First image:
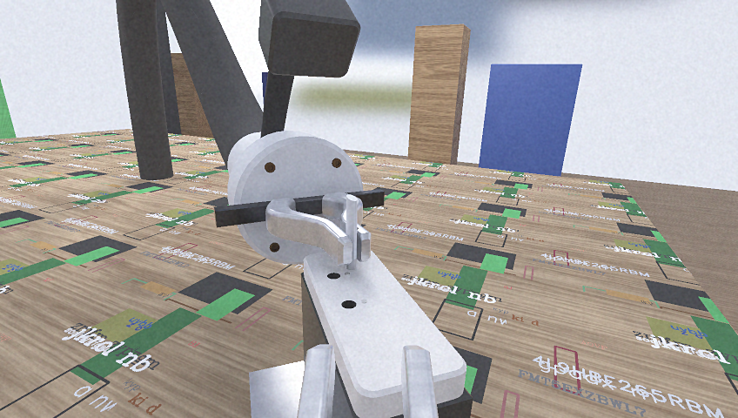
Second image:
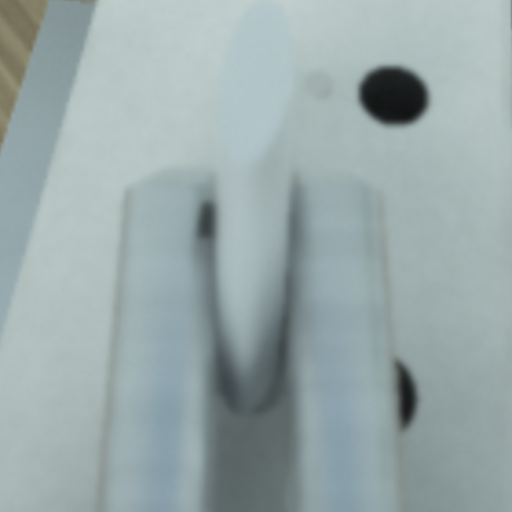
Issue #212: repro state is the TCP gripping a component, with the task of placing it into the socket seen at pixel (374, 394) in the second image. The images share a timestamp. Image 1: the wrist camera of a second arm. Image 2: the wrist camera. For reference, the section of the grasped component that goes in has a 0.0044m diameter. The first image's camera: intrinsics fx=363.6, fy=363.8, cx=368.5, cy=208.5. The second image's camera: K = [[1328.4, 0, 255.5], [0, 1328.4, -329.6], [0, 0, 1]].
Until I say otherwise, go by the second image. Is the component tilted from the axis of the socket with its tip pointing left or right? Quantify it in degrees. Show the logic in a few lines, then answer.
Tip at [251, 375]
20 mm back along its center line: [254, 182]
If it were straight, that would be at [253, 182]
The difference has a component of 0.5 px right
At about 20.75 px/mm, that's 0.5 / 20.75 = 0.0 mm
Its back end leans asin(0.0 / 20) = 0° that way
=> 0 deg
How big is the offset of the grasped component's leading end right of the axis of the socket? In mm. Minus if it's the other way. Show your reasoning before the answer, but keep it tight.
Tip at [251, 375], socket at [374, 394]
Gap along the axis ≈ 2.1 mm
Pushed straight in, it lands at [251, 392]
Its miss has a component of 123.1 px left
Scale that way ≈ 17.21 px/mm
Offset = 123.1 / 17.21 = 7.2 mm
=> -7.2
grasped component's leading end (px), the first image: [350, 267]
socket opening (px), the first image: [333, 275]
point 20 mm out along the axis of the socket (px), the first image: [333, 227]
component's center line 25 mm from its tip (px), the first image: [351, 206]
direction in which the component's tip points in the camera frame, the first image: [-0.03, 0.95, 0.31]
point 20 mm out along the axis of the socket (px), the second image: [399, 208]
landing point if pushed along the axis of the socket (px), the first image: [350, 272]
